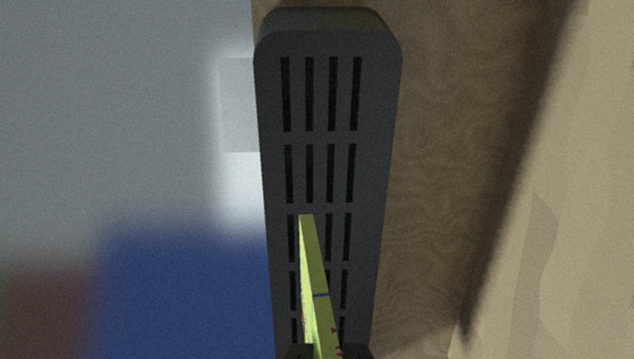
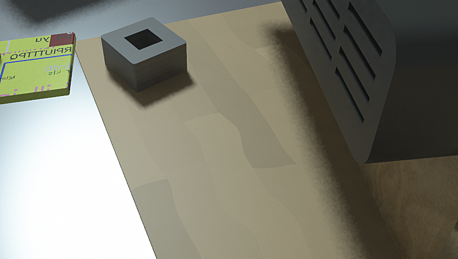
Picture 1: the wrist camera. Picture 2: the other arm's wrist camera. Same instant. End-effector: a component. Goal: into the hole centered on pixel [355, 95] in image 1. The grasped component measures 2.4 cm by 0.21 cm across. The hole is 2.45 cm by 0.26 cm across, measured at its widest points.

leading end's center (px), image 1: (306, 269)
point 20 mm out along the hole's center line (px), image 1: (364, 124)
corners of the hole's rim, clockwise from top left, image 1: (353, 56), (362, 56), (357, 130), (349, 131)
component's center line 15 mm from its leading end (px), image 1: (319, 347)
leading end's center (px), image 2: (72, 61)
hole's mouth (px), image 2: (348, 94)
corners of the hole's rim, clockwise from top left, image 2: (336, 65), (364, 119), (362, 126), (334, 72)
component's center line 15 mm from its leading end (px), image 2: (9, 69)
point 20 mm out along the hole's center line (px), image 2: (279, 99)
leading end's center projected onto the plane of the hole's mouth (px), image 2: (360, 43)
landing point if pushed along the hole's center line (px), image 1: (300, 95)
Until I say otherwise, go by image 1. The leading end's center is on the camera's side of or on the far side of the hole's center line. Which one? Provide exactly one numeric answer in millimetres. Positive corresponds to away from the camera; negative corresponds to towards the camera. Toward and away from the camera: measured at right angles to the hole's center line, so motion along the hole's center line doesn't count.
-3.2
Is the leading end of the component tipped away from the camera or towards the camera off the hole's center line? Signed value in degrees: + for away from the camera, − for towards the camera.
-1.1
